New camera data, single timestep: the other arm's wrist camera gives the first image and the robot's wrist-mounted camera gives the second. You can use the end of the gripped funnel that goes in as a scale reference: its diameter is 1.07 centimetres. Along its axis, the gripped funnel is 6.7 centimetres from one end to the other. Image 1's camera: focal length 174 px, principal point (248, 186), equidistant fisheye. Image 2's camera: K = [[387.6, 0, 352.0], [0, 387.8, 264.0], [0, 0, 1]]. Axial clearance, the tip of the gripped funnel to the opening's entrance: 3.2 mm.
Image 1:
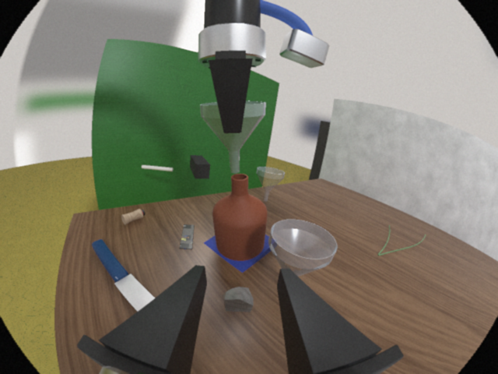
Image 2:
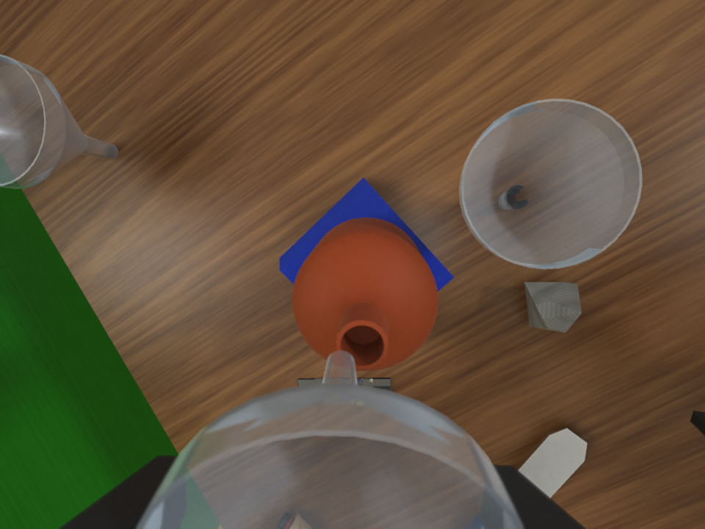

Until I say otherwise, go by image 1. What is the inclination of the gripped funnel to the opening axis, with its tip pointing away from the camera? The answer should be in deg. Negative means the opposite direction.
3

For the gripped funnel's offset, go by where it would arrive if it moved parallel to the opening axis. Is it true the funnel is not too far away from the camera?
No

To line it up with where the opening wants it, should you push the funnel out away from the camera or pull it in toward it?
Pull in

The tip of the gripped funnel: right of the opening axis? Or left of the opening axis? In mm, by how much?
Left, 5 mm

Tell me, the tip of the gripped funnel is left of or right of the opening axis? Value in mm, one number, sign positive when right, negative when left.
-5

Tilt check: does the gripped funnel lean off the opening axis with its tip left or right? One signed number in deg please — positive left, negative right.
-1

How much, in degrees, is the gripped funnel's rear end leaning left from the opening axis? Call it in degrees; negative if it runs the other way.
1
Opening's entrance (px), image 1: (239, 176)
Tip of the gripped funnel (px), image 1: (234, 171)
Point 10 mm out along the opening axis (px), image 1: (239, 167)
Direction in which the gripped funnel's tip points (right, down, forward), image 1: [0.00, 0.86, 0.51]
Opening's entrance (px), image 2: (362, 345)
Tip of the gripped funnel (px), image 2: (340, 363)
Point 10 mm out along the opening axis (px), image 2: (361, 361)
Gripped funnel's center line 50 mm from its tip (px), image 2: (335, 502)
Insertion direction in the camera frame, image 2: [0.05, -0.23, 0.97]
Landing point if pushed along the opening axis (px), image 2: (341, 358)
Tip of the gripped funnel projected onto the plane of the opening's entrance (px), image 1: (234, 174)

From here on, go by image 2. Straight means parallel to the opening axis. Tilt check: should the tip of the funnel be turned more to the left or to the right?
right

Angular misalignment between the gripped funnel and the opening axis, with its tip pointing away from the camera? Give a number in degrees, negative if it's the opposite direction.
-1
